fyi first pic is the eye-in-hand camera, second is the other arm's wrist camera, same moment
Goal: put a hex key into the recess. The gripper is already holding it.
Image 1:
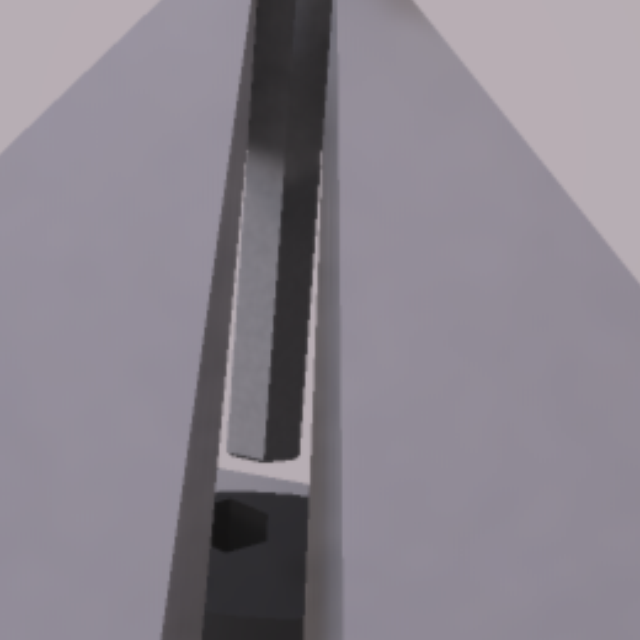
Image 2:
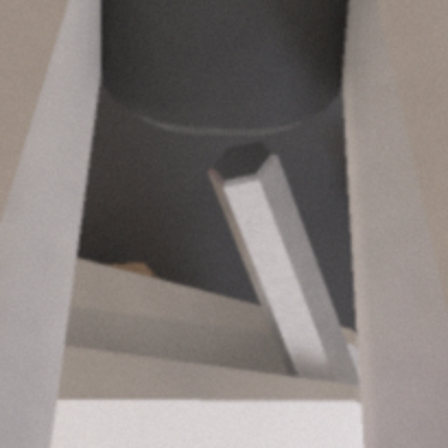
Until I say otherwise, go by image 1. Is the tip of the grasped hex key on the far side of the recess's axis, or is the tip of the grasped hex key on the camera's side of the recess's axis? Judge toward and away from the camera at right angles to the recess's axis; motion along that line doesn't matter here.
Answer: Camera's side
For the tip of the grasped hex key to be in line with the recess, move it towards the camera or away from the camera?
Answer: Away
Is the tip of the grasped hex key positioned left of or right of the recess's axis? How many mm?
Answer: Right, 2.4 mm
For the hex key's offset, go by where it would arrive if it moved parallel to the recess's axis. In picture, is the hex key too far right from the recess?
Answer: Yes
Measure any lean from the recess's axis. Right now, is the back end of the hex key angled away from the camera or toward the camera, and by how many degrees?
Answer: Away from the camera, 19 degrees
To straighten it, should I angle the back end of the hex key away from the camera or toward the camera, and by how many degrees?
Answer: Toward the camera, 19 degrees
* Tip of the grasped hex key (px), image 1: (262,453)
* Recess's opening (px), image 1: (228,525)
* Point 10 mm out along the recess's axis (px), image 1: (234,423)
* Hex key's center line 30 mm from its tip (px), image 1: (289,80)
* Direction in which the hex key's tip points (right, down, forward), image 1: [-0.07, 0.99, 0.13]
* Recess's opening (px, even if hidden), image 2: (257,102)
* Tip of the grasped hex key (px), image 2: (241,161)
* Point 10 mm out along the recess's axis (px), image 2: (253,193)
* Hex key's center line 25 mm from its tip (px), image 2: (316,355)
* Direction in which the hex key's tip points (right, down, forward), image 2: [-0.31, -0.78, -0.55]
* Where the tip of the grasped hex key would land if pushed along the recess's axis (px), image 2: (244,86)
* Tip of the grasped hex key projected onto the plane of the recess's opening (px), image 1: (257,535)
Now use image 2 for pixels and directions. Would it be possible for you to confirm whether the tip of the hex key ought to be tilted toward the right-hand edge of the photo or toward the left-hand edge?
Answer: It ought to be tilted toward the right-hand edge.
